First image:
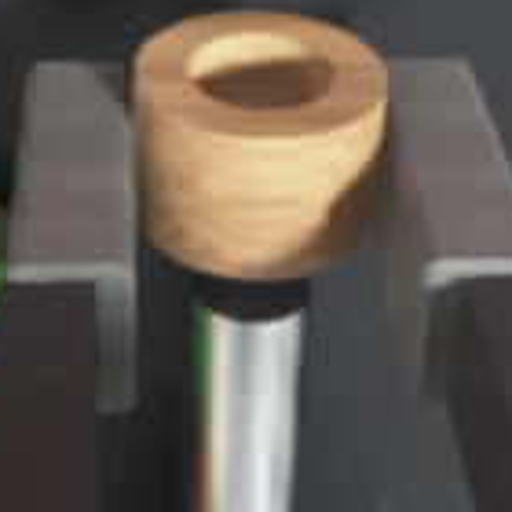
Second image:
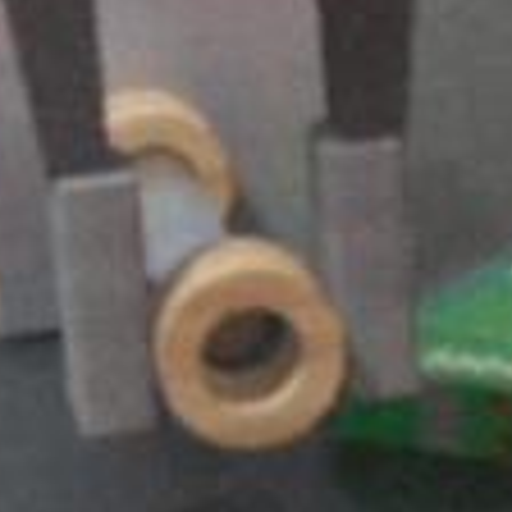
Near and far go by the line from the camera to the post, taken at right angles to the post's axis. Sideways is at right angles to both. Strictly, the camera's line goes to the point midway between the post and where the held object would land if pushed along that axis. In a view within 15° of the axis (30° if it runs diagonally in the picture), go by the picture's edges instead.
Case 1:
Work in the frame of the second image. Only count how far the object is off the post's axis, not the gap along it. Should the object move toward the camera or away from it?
away
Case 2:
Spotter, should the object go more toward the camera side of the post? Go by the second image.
No
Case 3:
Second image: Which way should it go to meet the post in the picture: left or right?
Left
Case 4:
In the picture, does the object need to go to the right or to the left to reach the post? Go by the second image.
It needs to go to the left.
